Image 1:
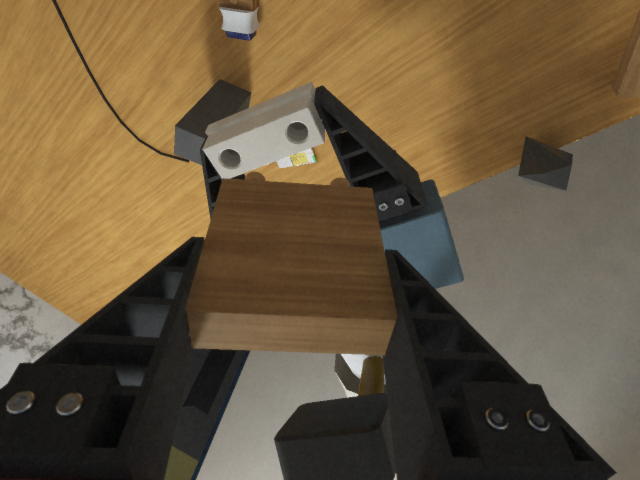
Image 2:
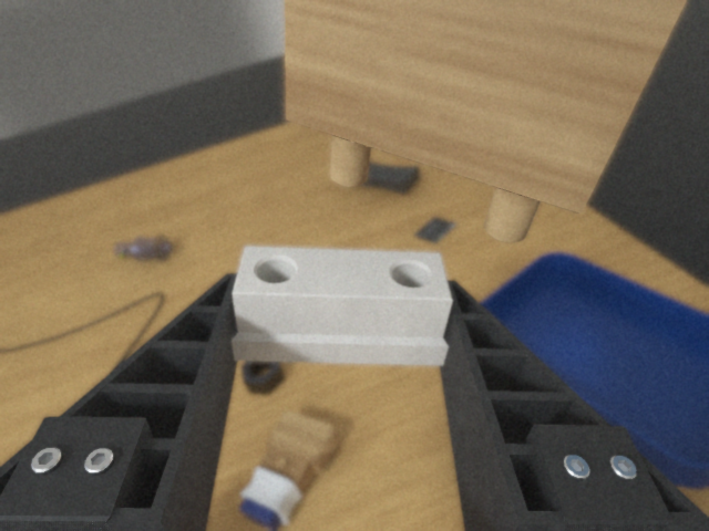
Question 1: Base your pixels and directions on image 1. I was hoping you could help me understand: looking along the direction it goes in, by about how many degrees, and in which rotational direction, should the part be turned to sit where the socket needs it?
28° counterclockwise
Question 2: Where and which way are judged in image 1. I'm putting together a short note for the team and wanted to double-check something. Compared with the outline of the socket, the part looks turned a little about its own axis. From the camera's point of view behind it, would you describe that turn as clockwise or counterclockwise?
Clockwise
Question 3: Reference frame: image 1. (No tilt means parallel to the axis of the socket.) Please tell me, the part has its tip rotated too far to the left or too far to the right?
Too far to the left.
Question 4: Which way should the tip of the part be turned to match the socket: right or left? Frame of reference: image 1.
Right
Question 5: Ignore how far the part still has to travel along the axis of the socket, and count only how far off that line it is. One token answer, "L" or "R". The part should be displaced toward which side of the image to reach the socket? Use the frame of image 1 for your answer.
L
